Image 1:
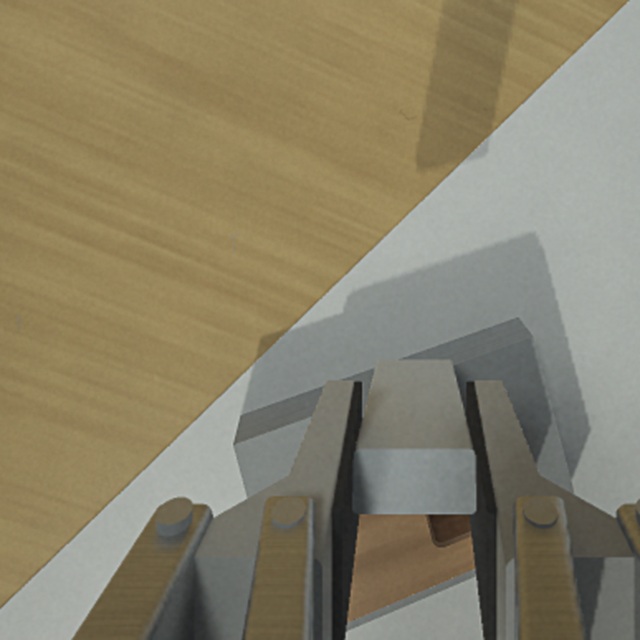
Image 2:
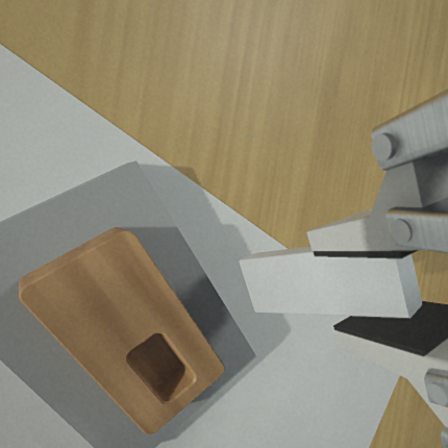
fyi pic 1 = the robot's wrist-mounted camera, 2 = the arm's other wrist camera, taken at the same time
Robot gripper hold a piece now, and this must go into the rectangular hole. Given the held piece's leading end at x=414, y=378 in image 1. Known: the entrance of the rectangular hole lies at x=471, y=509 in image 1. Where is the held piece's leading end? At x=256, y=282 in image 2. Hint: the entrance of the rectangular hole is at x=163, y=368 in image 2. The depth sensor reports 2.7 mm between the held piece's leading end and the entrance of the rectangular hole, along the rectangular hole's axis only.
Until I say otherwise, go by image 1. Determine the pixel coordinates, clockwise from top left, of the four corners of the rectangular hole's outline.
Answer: x=425, y=504, x=505, y=473, x=516, y=514, x=437, y=547
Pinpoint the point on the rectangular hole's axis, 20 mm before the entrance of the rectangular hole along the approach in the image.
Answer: x=493, y=575
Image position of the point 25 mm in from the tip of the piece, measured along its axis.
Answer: x=414, y=410
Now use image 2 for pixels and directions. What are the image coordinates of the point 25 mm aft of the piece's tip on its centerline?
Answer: x=308, y=280
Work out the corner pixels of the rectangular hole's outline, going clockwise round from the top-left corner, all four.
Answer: x=125, y=356, x=160, y=331, x=196, y=379, x=166, y=405
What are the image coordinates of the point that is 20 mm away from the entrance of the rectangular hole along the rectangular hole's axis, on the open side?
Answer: x=185, y=396
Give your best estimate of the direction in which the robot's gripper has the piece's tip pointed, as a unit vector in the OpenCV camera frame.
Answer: [-0.76, 0.09, 0.64]
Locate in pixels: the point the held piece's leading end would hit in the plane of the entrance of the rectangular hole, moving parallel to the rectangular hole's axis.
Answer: x=252, y=280
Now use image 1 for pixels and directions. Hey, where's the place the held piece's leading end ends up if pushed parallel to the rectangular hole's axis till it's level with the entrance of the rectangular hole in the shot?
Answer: x=412, y=373
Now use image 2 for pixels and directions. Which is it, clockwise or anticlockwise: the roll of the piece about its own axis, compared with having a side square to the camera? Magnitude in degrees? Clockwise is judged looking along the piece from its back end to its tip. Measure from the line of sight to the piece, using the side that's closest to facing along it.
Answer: 20 degrees anticlockwise
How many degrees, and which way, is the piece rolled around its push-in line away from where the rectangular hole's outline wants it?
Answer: 16° clockwise.
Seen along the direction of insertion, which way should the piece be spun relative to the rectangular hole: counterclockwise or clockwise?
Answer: It should be spun counterclockwise.
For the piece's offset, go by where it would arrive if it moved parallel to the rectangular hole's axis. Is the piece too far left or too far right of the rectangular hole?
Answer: right
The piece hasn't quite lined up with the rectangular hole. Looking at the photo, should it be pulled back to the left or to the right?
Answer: It should be pulled back to the left.
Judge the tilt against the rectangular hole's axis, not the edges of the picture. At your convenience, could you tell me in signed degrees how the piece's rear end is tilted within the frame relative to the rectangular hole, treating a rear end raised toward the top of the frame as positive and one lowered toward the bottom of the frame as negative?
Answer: +11°
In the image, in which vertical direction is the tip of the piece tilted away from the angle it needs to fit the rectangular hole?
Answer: Down
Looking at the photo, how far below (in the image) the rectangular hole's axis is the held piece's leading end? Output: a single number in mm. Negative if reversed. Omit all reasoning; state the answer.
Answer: -24
